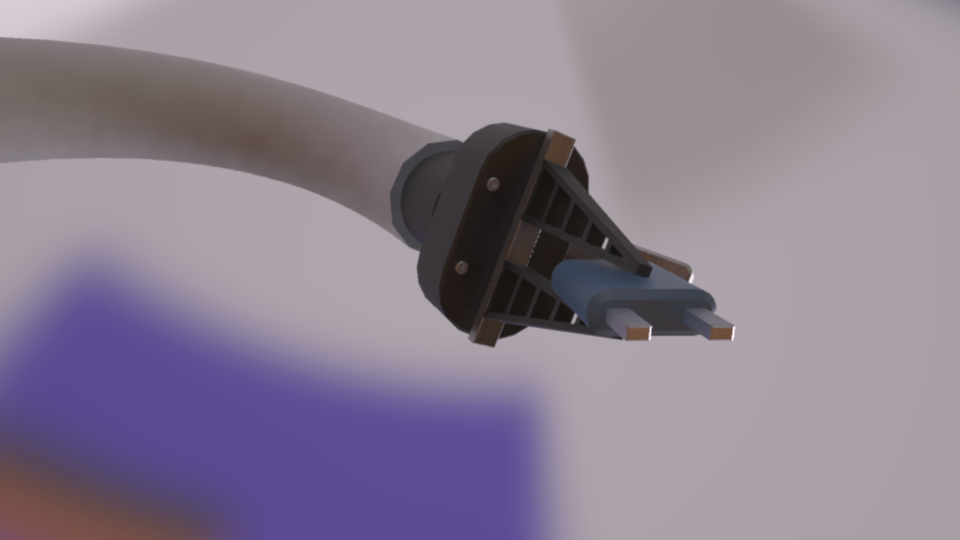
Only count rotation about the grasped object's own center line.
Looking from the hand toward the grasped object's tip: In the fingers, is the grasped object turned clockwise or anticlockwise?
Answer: Clockwise
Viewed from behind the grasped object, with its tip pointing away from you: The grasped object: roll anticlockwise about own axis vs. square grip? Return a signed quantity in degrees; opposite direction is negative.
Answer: -18.8
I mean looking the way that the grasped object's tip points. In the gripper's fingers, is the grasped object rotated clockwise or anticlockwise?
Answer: Clockwise
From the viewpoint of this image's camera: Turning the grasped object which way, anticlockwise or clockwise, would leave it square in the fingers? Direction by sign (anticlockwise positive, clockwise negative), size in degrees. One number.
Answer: -18.8
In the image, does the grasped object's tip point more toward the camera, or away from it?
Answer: Toward
